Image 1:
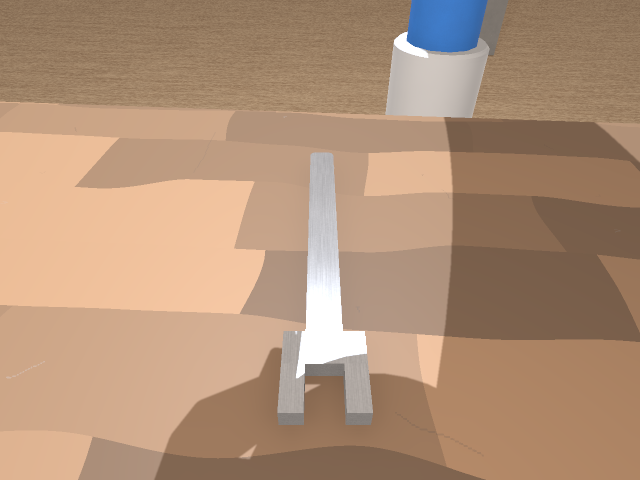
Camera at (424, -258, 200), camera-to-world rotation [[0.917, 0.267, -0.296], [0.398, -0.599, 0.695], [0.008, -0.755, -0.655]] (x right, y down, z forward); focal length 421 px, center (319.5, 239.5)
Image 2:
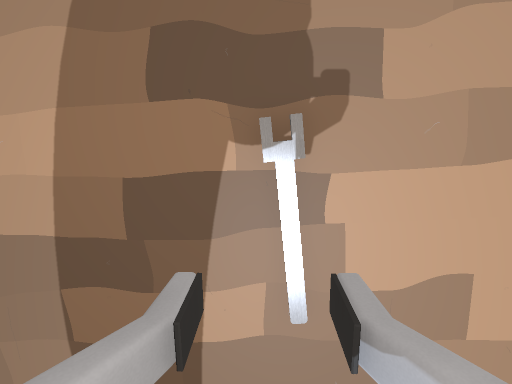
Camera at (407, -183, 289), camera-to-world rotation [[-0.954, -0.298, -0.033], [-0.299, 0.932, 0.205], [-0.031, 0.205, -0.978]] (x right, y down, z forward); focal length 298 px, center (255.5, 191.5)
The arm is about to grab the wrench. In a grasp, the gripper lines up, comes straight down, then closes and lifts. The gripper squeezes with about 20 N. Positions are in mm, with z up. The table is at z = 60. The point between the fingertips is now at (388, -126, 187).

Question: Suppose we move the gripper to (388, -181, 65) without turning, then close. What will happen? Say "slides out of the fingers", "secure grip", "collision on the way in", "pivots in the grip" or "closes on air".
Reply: secure grip
